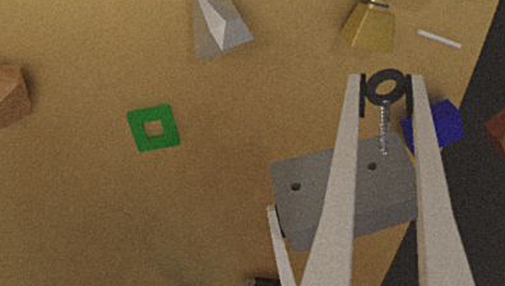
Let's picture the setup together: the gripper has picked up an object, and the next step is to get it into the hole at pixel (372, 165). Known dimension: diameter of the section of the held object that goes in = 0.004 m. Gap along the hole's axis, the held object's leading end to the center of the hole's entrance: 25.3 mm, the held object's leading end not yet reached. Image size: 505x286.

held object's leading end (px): x=383, y=150
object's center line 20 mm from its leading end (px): x=384, y=116
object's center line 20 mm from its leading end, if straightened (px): x=383, y=122
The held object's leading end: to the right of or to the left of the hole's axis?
right
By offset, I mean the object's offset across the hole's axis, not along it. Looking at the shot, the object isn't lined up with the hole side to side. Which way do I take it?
Left
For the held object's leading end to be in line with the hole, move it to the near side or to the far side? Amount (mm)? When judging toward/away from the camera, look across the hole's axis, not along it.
8.0 mm to the far side
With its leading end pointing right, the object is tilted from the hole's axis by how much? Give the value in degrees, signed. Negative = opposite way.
-1
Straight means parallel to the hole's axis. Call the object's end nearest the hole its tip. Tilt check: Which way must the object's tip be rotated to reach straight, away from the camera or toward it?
The tip must be rotated 8° away from the camera.
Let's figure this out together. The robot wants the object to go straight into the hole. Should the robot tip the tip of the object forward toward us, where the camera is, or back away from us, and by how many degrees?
Back away from us, 8 degrees.
